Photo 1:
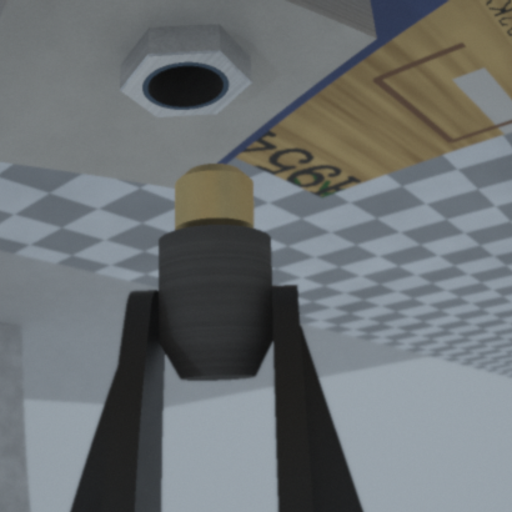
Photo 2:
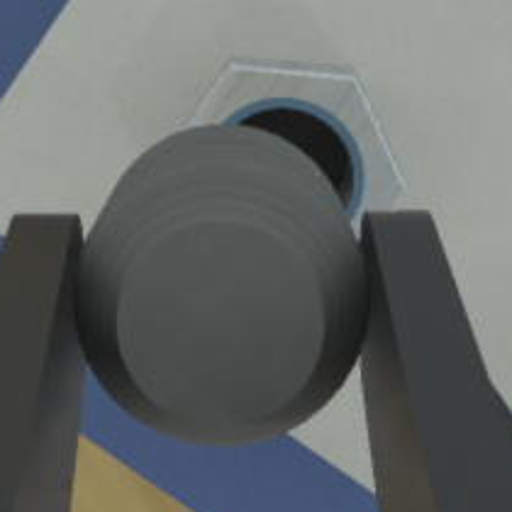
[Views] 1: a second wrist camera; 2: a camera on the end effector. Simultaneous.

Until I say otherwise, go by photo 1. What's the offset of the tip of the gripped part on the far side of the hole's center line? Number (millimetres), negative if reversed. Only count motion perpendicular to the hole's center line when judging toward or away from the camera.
0
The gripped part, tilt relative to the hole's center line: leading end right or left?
right
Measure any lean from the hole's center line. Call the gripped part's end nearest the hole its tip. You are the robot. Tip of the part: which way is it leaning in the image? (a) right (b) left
a
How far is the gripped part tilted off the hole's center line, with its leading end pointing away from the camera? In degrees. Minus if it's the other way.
-5.3
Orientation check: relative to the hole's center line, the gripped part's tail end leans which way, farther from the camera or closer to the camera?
farther
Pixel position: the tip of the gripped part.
[214, 173]
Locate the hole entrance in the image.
[185, 87]
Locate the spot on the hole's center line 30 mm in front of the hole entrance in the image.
[189, 216]
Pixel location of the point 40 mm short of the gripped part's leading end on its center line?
[218, 376]
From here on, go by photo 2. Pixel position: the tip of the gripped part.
[224, 220]
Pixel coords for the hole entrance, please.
[282, 178]
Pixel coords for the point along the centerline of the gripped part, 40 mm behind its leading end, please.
[220, 323]
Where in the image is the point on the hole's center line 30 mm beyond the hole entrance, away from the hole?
[277, 255]
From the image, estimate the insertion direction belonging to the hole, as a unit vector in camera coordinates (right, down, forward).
[0.07, -0.14, 0.99]
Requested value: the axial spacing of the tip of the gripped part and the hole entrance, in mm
21 mm
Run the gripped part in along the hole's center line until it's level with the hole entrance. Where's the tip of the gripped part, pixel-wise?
[235, 171]
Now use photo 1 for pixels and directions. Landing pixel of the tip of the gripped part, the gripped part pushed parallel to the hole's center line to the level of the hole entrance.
[210, 86]
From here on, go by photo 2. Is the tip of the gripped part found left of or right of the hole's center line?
left
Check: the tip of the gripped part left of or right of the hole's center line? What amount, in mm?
left, 5 mm
